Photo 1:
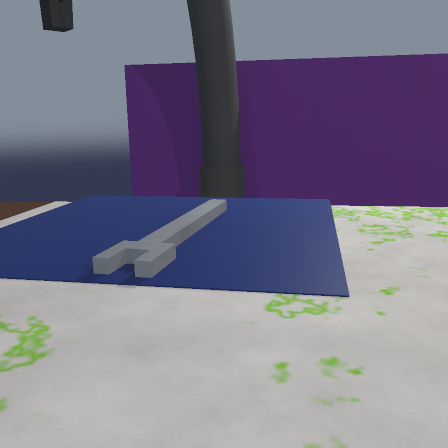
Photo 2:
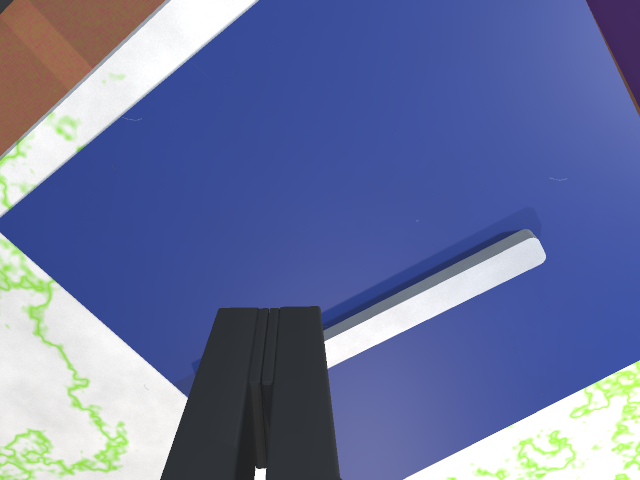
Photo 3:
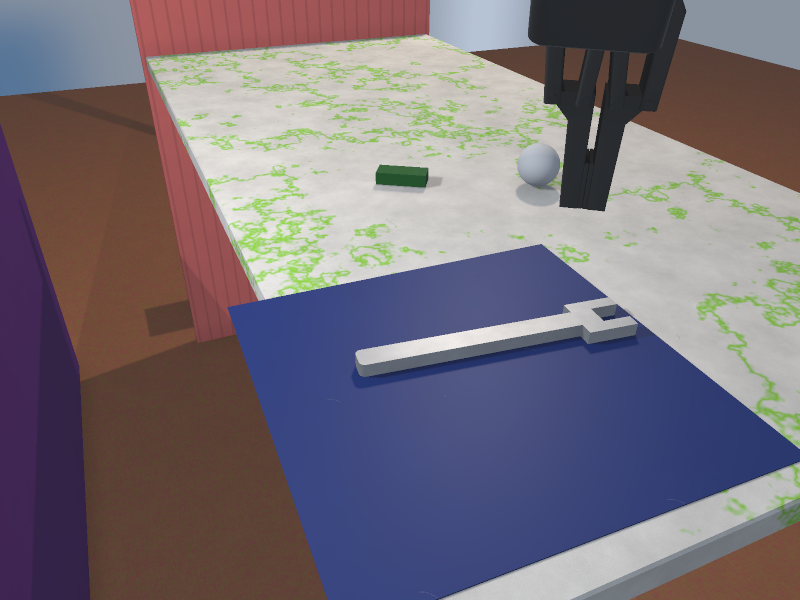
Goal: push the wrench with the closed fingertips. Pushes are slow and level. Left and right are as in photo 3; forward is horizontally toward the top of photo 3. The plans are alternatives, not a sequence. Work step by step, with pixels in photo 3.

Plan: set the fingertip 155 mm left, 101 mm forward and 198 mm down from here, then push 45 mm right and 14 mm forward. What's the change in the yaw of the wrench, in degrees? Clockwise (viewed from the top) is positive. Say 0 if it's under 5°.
Center of mass: (509, 336)
Path: (330, 369) to (384, 359)
Looking along the push, its line passes 3 mm right of the center of mass.
That leaves almost no lever to turn it.
Answer: 0

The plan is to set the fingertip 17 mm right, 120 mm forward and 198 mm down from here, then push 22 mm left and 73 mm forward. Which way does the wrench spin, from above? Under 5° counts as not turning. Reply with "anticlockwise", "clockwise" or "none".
Center of mass: (509, 336)
Path: (532, 356) to (496, 309)
Looking along the push, its line passes 5 mm right of the center of mass.
Pushing on the right turns it counterclockwise.
Answer: anticlockwise

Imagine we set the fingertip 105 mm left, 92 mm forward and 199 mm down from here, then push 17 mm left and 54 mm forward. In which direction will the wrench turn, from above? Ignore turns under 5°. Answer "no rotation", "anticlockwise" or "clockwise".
Center of mass: (509, 336)
Path: (390, 378) to (372, 339)
Looking along the push, its line passes 120 mm left of the center of mass.
Pushing on the left turns it clockwise.
Answer: clockwise
